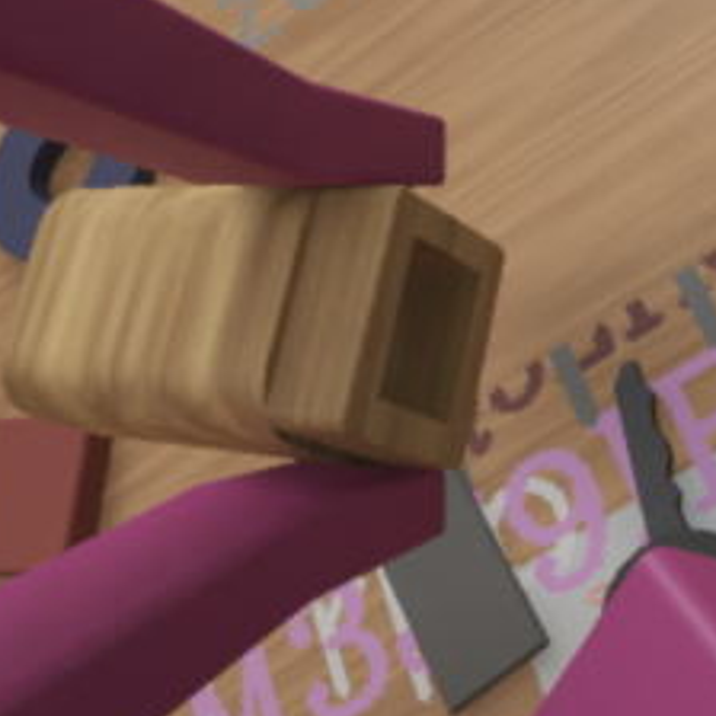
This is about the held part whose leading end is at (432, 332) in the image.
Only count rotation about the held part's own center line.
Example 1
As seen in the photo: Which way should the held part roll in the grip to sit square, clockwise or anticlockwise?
Anticlockwise

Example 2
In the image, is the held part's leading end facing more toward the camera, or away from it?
Toward

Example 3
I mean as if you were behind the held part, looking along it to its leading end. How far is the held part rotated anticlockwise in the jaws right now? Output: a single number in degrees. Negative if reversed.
+20

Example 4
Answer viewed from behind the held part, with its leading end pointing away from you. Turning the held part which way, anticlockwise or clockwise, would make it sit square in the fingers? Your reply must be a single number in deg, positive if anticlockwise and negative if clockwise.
-20
